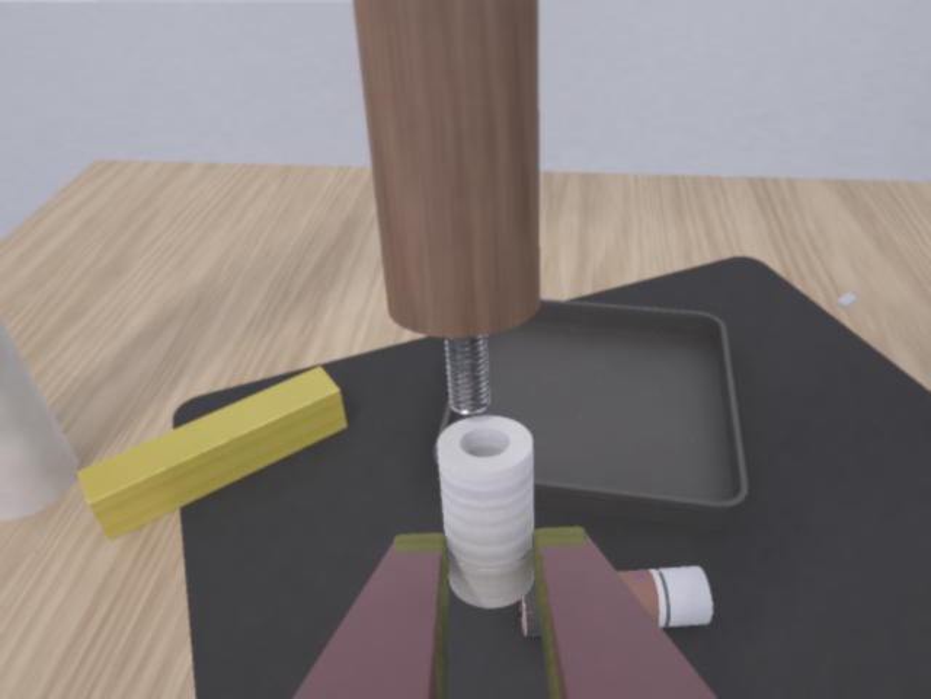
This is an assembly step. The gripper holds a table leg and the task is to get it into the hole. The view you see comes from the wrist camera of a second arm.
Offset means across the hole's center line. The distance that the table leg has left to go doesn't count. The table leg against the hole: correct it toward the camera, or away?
toward the camera
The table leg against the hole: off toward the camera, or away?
away
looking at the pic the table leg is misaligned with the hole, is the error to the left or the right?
to the left
